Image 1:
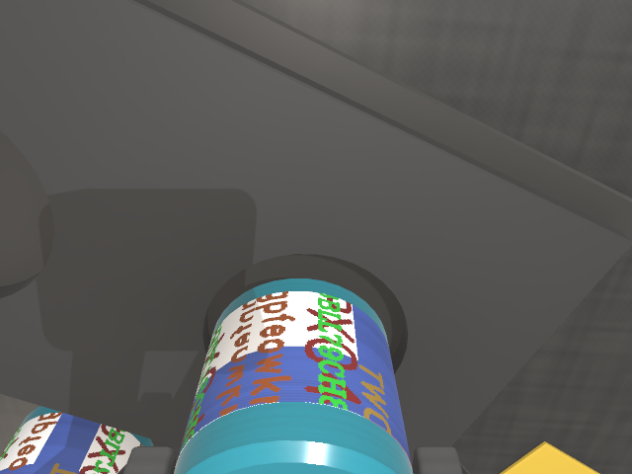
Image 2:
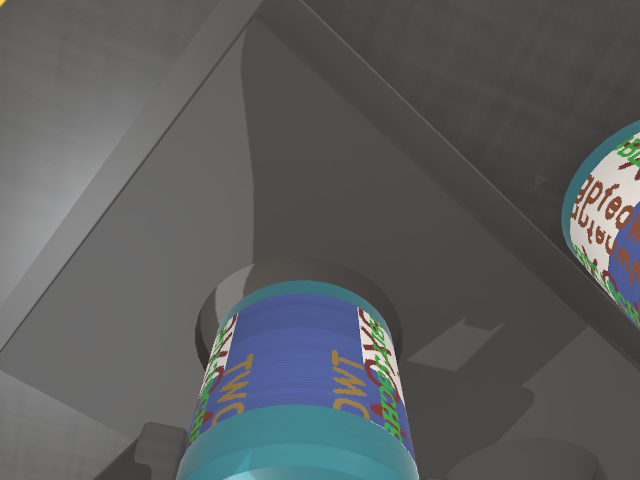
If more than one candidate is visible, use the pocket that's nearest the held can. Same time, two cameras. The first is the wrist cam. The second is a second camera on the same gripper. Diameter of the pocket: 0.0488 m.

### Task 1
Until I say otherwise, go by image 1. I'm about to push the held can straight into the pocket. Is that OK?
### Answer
Yes. It's lined up and straight, so guide it straight in.
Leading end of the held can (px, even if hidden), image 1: (300, 345)
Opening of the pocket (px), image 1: (305, 341)
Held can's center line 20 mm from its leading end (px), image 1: (297, 412)
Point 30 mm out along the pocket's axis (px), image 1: (302, 449)
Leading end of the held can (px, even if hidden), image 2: (304, 349)
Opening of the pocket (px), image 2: (299, 345)
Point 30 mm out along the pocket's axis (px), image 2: (293, 454)
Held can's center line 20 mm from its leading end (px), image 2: (301, 416)
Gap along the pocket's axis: 1.2 mm
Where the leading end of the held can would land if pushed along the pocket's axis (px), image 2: (304, 345)
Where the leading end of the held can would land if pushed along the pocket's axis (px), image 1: (300, 342)

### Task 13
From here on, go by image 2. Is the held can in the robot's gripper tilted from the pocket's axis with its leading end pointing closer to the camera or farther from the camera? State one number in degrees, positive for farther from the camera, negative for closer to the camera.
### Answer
0
